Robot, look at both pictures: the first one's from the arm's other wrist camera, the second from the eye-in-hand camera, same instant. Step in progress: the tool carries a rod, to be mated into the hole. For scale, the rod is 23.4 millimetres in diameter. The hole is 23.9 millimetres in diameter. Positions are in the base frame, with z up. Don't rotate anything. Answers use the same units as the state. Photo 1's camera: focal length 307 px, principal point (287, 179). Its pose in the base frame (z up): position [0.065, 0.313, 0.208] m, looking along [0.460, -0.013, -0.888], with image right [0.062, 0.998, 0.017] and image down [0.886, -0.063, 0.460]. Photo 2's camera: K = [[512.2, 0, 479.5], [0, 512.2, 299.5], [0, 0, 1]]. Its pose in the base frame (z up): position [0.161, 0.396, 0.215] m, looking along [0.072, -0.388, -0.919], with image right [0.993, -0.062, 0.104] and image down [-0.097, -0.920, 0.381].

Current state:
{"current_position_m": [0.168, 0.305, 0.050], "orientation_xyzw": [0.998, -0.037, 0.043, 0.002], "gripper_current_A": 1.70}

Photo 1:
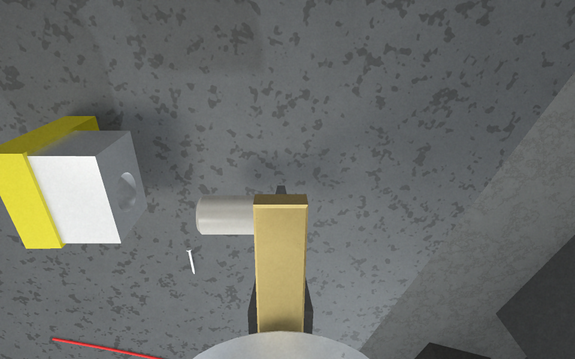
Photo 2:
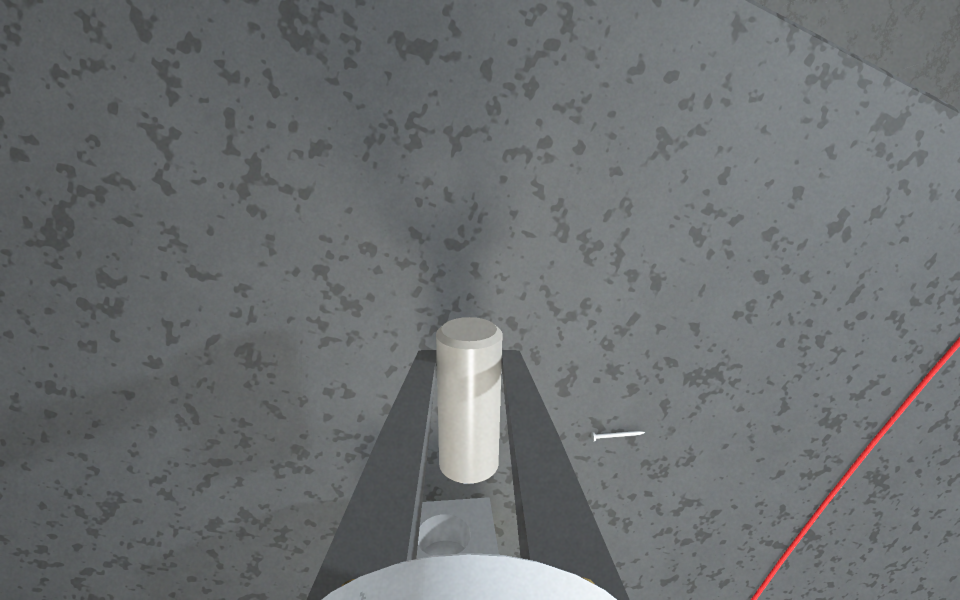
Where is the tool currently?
[0.168, 0.305, 0.050]
